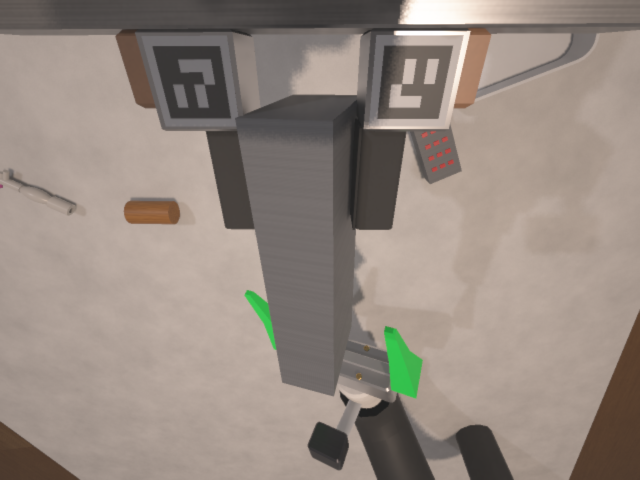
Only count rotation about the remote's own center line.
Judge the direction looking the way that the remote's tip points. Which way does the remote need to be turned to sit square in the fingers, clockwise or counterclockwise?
counterclockwise

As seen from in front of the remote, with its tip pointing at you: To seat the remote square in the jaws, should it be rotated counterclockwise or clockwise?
clockwise
